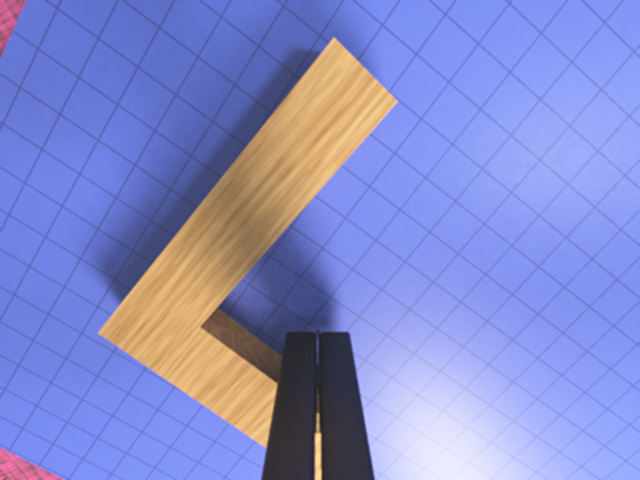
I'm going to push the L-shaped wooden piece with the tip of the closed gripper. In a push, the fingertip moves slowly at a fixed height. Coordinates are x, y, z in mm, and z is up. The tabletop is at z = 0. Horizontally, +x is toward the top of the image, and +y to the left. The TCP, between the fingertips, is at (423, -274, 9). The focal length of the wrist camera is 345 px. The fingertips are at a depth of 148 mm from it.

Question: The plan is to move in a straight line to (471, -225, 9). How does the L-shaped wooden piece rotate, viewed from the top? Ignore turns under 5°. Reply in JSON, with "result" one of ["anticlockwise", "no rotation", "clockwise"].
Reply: {"result": "no rotation"}

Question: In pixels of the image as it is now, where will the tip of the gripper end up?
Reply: (191, 244)
